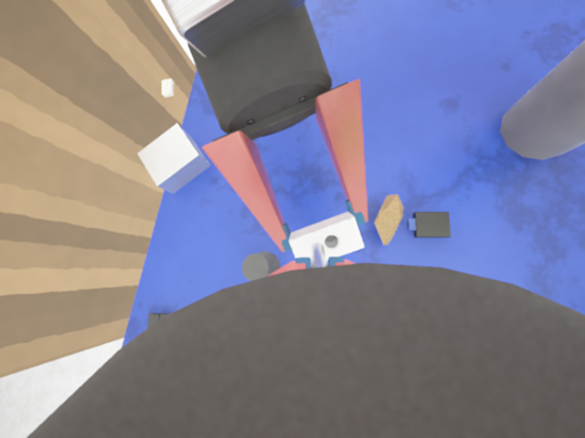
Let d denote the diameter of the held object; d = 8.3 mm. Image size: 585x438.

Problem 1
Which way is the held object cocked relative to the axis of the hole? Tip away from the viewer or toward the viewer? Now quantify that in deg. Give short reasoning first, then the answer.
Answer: If it were straight, the held object would be seen about 19° from end-on
It's seen about 19° from end-on
Its rear end leans 19 - 19 = 0°
So: 0°

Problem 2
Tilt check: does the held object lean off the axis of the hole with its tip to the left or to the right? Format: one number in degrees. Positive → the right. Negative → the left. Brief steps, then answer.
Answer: Tip at [317, 249]
20 mm back along its center line: [318, 261]
If it were straight, that would be at [318, 261]
The difference has a component of 0.0 px to the left
At about 2.0 px/mm, that's 0.0 / 2.0 = 0.0 mm
Its rear end leans asin(0.0 / 20) = 0° that way
So: 0

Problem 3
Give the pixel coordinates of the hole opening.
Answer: [331, 242]

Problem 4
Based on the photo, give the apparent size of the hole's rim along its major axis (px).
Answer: 14 px

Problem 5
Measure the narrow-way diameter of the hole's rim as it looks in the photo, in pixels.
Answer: 14 px

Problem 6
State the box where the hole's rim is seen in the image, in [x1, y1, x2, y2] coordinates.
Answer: [324, 235, 339, 248]

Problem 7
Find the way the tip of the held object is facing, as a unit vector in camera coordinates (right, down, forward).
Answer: [0.04, -0.22, 0.97]

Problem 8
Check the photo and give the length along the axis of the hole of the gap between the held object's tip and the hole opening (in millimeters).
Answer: 7.2 mm

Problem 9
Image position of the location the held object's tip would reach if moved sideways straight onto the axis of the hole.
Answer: [333, 245]

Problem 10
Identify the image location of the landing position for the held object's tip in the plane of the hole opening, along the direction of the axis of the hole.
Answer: [316, 245]

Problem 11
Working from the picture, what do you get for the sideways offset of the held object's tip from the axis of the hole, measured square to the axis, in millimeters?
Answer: 9.4 mm
